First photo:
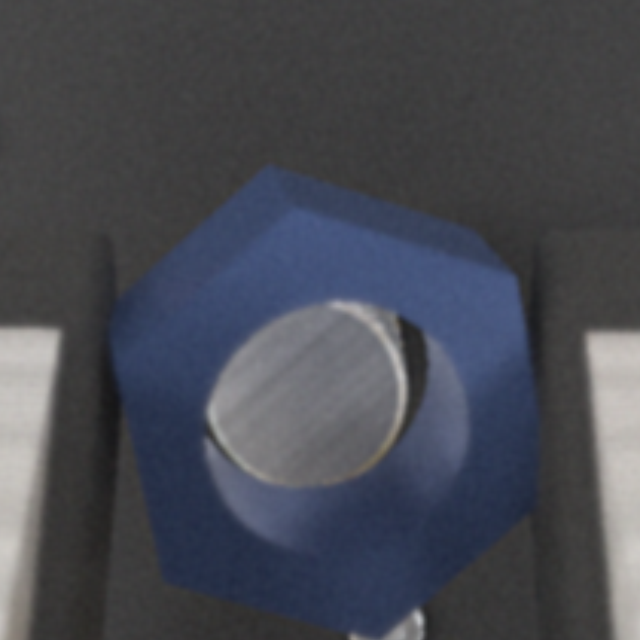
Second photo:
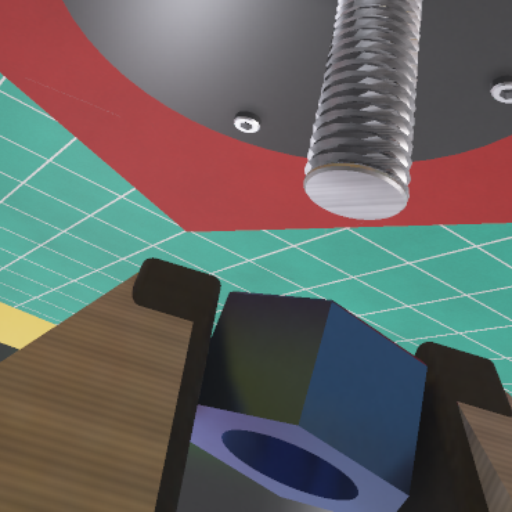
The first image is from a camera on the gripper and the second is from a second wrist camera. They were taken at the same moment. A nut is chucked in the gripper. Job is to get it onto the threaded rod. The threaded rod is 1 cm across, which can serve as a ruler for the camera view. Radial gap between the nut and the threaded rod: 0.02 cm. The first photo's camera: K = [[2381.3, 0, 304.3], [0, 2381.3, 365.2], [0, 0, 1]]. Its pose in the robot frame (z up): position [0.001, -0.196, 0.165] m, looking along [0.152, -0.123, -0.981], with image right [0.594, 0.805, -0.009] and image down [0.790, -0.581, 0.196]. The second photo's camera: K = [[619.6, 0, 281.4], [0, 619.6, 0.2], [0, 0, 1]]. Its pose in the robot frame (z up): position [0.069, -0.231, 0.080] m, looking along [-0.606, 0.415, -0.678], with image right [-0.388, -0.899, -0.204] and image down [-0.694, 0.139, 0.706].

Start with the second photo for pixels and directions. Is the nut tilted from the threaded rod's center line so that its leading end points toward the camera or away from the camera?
Away
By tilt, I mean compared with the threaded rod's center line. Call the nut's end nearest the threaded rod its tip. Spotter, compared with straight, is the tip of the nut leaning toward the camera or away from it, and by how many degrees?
Away from the camera, 7°
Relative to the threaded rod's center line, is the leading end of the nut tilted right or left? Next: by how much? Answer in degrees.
Right, 7°
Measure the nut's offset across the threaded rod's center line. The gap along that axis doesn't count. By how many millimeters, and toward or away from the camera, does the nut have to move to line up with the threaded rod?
3.5 mm toward the camera.
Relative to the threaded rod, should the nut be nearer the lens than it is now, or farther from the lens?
Nearer
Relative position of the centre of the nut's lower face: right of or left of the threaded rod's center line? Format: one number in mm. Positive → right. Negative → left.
-1.1
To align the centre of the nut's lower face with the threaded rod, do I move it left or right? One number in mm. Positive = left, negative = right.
-1.1
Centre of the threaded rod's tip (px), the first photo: [305, 394]
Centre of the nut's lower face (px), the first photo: [308, 370]
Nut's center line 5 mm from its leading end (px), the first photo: [325, 404]
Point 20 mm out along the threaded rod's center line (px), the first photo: [301, 498]
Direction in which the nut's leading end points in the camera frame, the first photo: [-0.13, -0.28, 0.95]
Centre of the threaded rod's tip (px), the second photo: [354, 196]
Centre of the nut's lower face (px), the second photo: [319, 347]
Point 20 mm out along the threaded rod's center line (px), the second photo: [318, 458]
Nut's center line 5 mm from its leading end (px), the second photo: [302, 413]
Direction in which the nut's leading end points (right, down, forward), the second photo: [0.32, -0.60, 0.74]
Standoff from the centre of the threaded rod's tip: 12.1 mm
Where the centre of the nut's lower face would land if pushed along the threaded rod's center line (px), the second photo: [340, 210]
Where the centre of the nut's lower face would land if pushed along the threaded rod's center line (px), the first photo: [310, 320]
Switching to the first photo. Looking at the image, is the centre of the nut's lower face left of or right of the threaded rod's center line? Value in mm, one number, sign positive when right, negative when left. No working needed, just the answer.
0.2
